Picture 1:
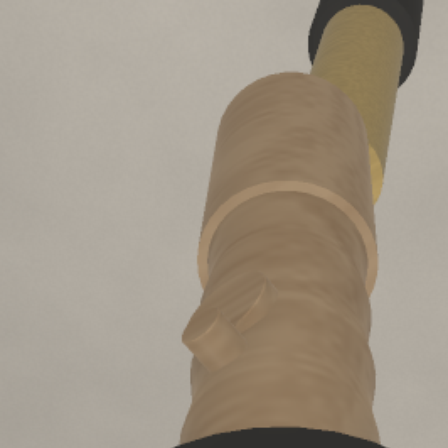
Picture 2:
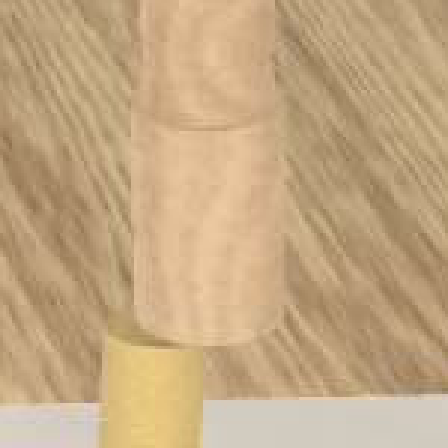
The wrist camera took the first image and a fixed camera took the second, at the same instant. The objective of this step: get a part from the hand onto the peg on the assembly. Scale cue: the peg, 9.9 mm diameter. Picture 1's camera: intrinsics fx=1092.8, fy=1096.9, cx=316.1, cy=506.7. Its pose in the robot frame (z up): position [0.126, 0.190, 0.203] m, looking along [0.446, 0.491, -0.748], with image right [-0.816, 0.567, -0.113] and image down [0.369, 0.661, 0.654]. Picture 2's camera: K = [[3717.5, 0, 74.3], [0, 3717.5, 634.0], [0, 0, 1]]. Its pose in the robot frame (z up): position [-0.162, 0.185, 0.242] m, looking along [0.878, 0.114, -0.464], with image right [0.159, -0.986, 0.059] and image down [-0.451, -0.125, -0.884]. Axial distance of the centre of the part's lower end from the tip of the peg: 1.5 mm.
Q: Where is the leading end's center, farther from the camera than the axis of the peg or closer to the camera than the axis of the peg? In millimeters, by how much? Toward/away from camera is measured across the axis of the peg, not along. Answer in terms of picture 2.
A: 0 mm
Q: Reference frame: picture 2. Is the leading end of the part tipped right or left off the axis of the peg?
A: right
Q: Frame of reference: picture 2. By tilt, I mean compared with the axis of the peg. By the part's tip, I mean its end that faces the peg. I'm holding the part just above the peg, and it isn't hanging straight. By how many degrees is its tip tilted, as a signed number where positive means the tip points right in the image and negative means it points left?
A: 4°
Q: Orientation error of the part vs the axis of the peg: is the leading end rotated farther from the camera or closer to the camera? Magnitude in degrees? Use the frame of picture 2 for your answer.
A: farther, 5 deg
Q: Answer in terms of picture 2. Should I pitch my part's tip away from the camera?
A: No.
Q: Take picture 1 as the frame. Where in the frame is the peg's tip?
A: (330, 177)
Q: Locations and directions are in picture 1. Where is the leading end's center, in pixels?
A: (292, 147)
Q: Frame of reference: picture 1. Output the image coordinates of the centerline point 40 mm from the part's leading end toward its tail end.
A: (282, 405)
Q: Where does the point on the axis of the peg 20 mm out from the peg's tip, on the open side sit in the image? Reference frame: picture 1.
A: (305, 283)
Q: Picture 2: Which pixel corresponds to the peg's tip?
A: (157, 327)
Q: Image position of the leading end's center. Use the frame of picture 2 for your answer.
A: (209, 314)
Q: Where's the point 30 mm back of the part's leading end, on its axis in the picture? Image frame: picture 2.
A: (207, 17)
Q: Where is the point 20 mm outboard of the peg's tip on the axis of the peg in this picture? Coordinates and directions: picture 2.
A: (172, 126)
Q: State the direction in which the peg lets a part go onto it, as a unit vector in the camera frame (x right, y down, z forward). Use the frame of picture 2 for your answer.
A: [-0.06, 0.88, 0.46]
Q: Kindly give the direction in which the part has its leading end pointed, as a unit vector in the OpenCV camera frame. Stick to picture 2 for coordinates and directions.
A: [0.02, 0.85, 0.53]
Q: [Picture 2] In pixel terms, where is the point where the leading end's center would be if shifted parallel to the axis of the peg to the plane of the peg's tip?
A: (208, 329)
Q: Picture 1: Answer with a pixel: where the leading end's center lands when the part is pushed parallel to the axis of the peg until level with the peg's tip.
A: (294, 140)
